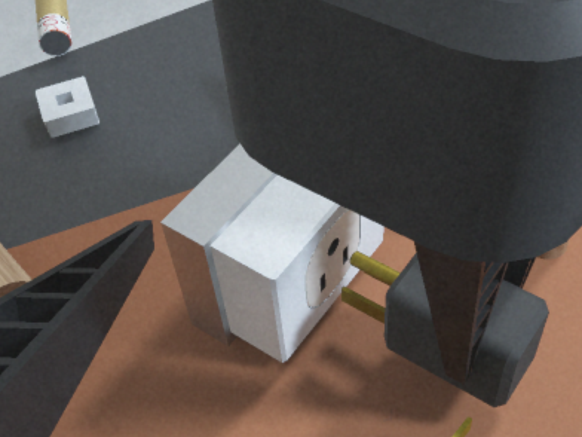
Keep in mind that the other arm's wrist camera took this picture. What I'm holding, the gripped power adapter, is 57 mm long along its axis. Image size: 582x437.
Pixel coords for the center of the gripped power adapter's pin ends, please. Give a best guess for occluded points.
[353, 268]
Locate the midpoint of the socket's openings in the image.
[333, 258]
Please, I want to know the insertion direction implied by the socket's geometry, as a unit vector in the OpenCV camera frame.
[-0.81, -0.43, 0.40]
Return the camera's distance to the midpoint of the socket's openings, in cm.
25.2 cm
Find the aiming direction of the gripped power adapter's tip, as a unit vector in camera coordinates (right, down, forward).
[-0.81, -0.43, 0.40]
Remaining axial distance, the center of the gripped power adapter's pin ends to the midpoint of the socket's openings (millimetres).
7.0 mm
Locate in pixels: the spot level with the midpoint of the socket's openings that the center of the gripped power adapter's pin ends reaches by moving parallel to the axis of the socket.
[333, 258]
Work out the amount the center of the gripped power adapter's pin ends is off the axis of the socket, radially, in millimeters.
0.1
